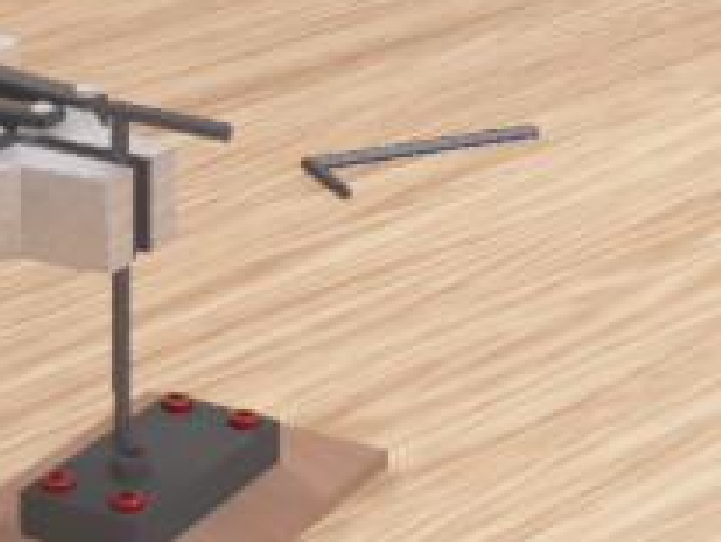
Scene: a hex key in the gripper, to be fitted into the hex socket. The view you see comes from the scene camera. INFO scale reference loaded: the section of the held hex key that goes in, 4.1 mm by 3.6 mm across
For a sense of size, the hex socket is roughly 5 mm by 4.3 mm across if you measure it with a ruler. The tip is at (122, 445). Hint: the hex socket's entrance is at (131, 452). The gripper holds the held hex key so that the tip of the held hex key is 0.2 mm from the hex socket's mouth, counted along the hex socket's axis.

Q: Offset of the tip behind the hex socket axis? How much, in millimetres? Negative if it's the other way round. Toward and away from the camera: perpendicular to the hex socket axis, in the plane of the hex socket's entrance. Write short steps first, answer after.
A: Tip at (122, 445), hex socket at (131, 452)
Gap along the axis ≈ 0.2 mm
Pushed straight in, it lands at (122, 446)
Its miss has a component of 6.4 px away from the viewer
Scale that way ≈ 2.15 px/mm
Offset = 6.4 / 2.15 = 3.0 mm
=> 3.0

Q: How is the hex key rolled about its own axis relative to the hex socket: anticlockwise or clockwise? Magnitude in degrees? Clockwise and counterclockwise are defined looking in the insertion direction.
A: Unclear from this view: probably between 67° clockwise and 12° anticlockwise. A closer look or another angle would help.

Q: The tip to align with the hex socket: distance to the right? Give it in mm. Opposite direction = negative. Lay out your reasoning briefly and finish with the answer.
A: Tip at (122, 445), hex socket at (131, 452)
Gap along the axis ≈ 0.2 mm
Pushed straight in, it lands at (122, 446)
Its miss has a component of 8.5 px to the left
Scale that way ≈ 4.97 px/mm
Offset = 8.5 / 4.97 = 1.7 mm
=> 1.7

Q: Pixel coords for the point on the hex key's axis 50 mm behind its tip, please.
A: (120, 214)

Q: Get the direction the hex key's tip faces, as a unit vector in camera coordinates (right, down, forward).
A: [-0.02, 0.95, 0.31]

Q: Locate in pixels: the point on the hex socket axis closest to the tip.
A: (131, 451)

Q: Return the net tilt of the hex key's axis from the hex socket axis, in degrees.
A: 1°
